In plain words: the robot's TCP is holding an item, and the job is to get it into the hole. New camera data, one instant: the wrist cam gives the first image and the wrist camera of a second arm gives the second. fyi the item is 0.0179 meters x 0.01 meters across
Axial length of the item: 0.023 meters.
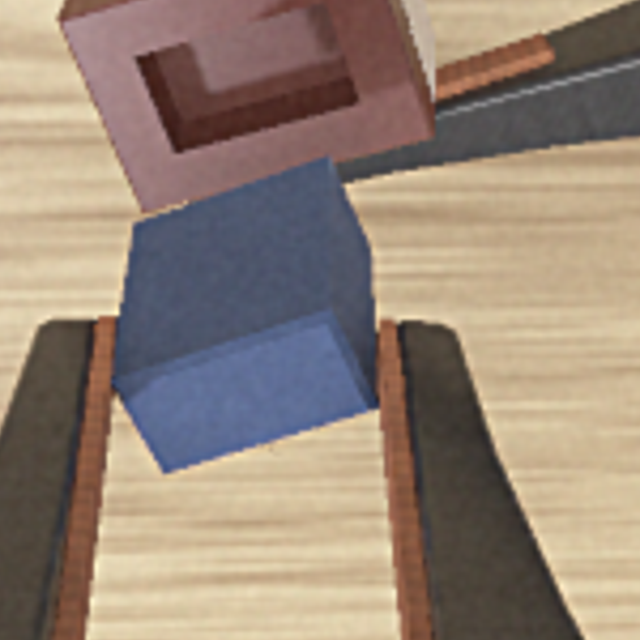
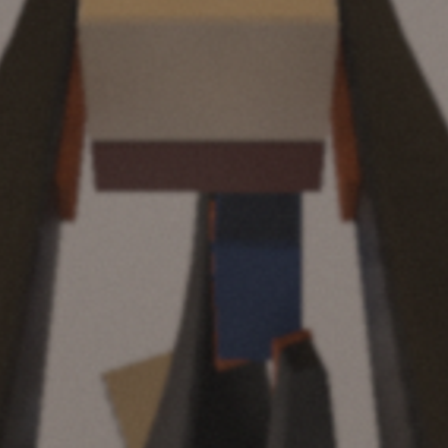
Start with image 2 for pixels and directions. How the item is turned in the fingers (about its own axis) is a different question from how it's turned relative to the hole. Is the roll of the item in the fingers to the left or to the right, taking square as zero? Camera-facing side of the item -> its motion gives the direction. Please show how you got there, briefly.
Across its leading end, its midline runs from x=222, y=178 to x=297, y=180
Square in the fingers, that would run from x=224, y=190 to x=294, y=168
So it's rolled about 24° to the left
So: left
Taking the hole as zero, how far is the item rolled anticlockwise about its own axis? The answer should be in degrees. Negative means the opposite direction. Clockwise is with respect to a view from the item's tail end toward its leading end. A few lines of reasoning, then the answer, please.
Across its leading end, its midline runs from x=222, y=178 to x=297, y=180
Matched to the hole, that would run from x=222, y=180 to x=297, y=178
So it's rolled about 3° anticlockwise
So: 3
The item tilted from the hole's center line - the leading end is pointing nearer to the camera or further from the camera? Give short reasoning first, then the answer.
Leading end at x=259, y=179
20 mm back along its center line: x=261, y=283
If it were straight, that would be at x=255, y=277
The difference has a component of 6.3 px nearer to the camera
At about 7.1 px/mm, that's 6.3 / 7.1 = 0.9 mm
Its tail end leans asin(0.9 / 20) = 3° that way, so its leading end points further from the camera
So: further
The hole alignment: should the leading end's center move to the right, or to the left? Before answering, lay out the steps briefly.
Leading end at x=259, y=179, hole at x=208, y=76
Gap along the axis ≈ 17.5 mm
Pushed straight in, it lands at x=264, y=77
Its miss has a component of 56.1 px to the right
Scale that way ≈ 9.56 px/mm
Offset = 56.1 / 9.56 = 5.9 mm
So: left
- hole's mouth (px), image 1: x=247, y=80
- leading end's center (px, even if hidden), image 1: x=253, y=231
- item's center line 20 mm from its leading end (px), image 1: x=245, y=374
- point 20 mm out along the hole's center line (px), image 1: x=226, y=189
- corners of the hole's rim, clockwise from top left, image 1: x=133, y=57, x=325, y=1, x=361, y=103, x=174, y=154
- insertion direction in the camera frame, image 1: [0.08, -0.55, 0.83]
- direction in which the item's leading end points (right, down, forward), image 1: [0.03, -0.57, 0.82]
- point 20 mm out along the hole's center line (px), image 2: x=208, y=191
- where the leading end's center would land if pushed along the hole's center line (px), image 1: x=269, y=134
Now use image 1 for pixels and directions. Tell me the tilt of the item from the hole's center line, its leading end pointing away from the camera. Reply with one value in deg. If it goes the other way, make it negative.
-1
